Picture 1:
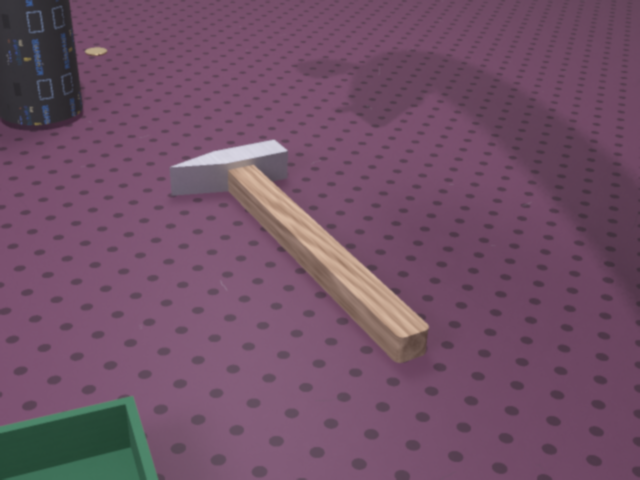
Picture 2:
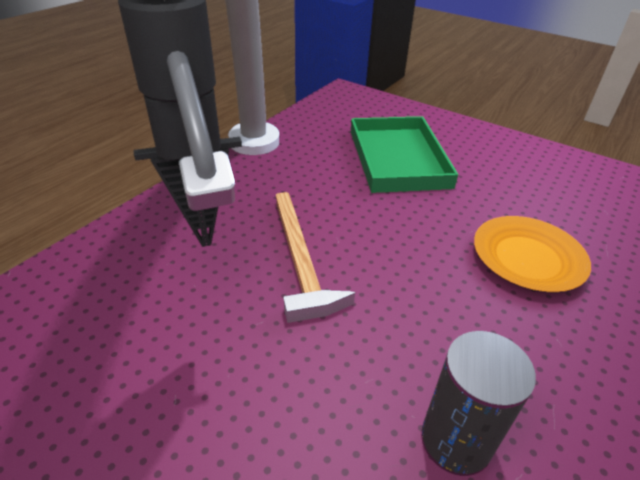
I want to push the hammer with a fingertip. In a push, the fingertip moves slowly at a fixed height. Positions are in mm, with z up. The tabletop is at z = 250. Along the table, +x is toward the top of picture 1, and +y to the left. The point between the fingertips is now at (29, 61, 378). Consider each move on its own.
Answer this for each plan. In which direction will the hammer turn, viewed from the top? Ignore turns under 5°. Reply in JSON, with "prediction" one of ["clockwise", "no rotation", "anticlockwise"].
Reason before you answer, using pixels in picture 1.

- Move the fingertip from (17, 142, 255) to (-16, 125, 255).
Center of mass: (247, 177)
Path: (261, 151) to (282, 171)
Looking along the push, its line passes 31 mm left of the center of mass.
Pushing on the left turns it clockwise.
Answer: {"prediction": "clockwise"}

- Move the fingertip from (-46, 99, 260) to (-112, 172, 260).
Center of mass: (247, 177)
Path: (318, 185) to (199, 230)
Looking along the push, its line passes 38 mm left of the center of mass.
Pushing on the left turns it clockwise.
Answer: {"prediction": "clockwise"}

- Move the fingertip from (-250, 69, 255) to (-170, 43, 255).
Center of mass: (247, 177)
Path: (382, 389) to (418, 295)
Looking along the push, its line passes 139 mm right of the center of mass.
Pushing on the right turns it counterclockwise.
Answer: {"prediction": "anticlockwise"}

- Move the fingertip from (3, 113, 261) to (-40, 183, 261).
Center of mass: (247, 177)
Path: (299, 152) to (196, 176)
Looking along the push, its line passes 18 mm right of the center of mass.
Pushing on the right turns it counterclockwise.
Answer: {"prediction": "anticlockwise"}

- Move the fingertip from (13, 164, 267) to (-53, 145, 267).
Center of mass: (247, 177)
Path: (231, 137) to (250, 178)
Looking along the push, its line passes 1 mm right of the center of mass.
That leaves almost no lever to turn it.
Answer: {"prediction": "no rotation"}

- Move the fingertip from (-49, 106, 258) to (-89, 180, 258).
Center of mass: (247, 177)
Path: (307, 188) to (191, 214)
Looking along the push, its line passes 29 mm left of the center of mass.
Pushing on the left turns it clockwise.
Answer: {"prediction": "clockwise"}

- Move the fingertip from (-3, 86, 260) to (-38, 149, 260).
Center of mass: (247, 177)
Path: (336, 158) to (245, 178)
Looking along the push, its line passes 1 mm right of the center of mass.
That leaves almost no lever to turn it.
Answer: {"prediction": "no rotation"}

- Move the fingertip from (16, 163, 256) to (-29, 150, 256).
Center of mass: (247, 177)
Path: (233, 150) to (246, 176)
Looking along the push, its line passes 2 mm left of the center of mass.
That leaves almost no lever to turn it.
Answer: {"prediction": "no rotation"}
